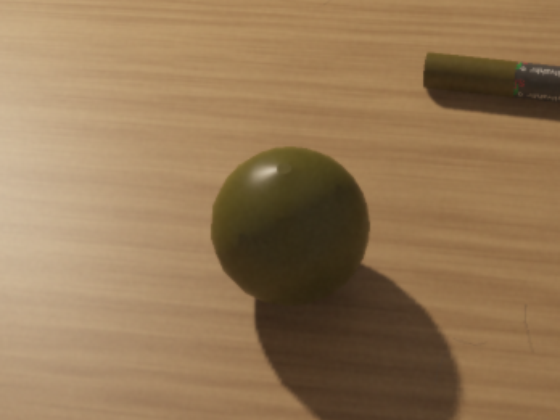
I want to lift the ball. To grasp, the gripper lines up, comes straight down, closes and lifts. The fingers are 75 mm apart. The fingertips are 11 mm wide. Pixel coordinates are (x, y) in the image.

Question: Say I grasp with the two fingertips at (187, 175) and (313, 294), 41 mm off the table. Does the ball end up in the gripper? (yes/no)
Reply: no
